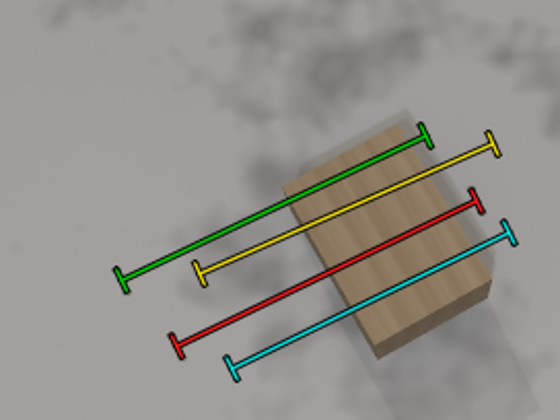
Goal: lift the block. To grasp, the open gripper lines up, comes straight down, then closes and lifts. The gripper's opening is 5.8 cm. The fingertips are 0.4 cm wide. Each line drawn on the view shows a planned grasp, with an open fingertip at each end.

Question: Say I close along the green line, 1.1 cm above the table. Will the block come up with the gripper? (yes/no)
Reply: no
